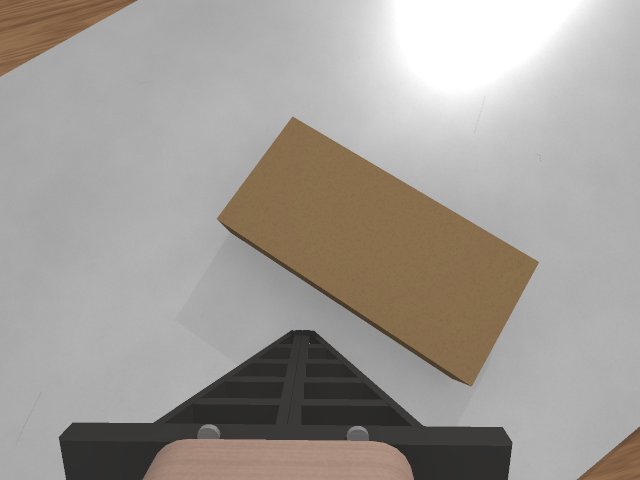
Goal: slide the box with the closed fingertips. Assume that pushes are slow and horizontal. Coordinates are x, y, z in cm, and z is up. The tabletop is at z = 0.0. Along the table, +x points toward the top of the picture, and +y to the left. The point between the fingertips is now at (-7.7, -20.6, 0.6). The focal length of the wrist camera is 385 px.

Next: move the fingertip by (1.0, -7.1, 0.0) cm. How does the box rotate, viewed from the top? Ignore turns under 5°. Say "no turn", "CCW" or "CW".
CCW

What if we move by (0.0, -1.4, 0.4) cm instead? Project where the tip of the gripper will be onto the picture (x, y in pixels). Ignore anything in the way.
(337, 335)
